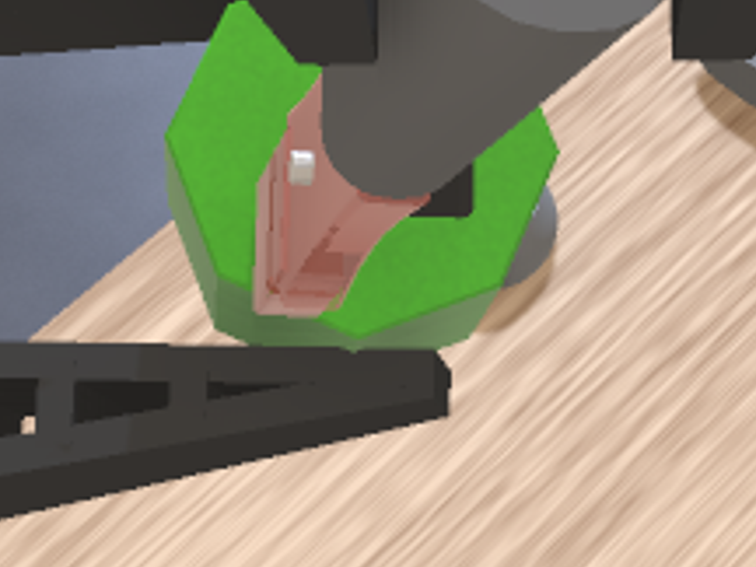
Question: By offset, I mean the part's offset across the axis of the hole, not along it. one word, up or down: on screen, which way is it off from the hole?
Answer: down

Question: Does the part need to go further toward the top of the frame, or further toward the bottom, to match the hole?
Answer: Further toward the top

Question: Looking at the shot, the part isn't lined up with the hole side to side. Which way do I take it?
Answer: Right

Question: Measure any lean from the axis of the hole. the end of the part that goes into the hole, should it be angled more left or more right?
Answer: right

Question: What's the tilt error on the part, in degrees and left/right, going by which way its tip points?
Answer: 6° left

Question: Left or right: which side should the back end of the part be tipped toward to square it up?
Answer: Left
